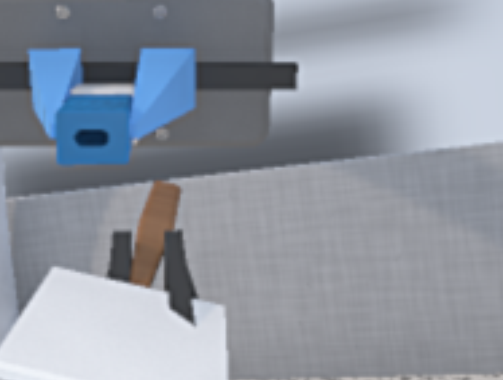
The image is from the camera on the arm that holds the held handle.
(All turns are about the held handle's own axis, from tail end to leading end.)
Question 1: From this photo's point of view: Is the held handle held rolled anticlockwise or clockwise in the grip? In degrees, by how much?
Clockwise, 13 degrees
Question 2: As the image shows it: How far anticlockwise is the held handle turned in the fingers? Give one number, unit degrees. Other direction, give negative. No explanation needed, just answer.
-13
